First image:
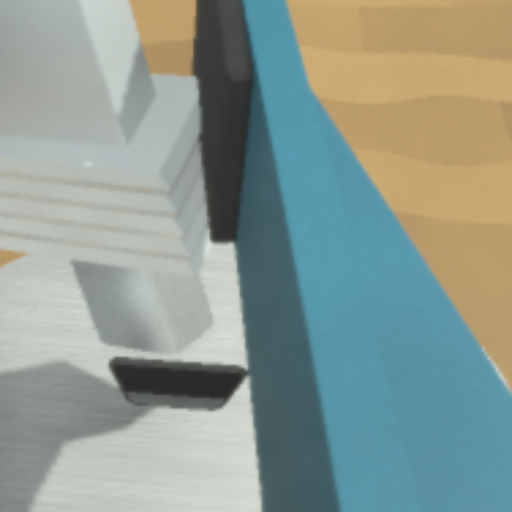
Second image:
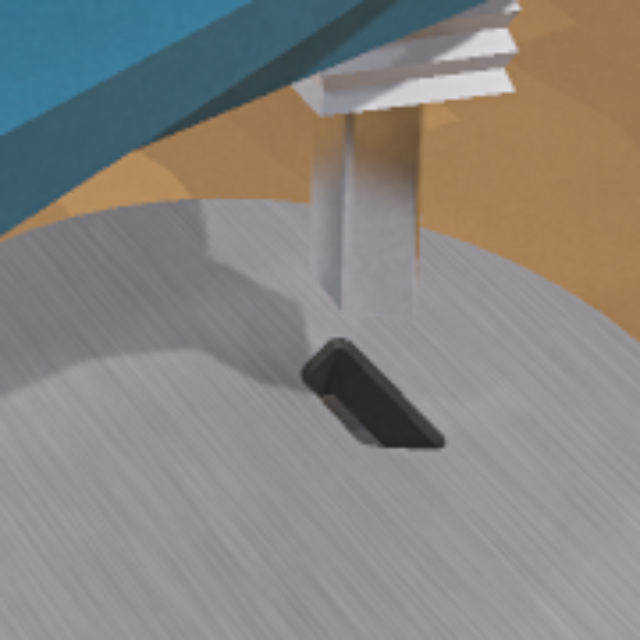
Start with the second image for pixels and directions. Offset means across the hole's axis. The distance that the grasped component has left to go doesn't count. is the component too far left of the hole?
yes
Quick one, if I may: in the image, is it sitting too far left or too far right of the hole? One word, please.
left
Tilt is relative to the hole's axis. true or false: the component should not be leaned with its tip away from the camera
false
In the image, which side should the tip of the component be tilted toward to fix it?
Left
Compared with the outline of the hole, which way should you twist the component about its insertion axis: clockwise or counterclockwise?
Twist it counterclockwise.
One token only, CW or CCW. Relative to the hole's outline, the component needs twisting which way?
CCW
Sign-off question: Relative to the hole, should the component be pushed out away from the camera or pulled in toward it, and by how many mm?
In toward the camera, 3.0 mm
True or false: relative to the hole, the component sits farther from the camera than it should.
True
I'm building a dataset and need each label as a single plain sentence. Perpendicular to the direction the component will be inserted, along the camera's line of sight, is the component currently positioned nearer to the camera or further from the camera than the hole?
It is positioned further from the camera.
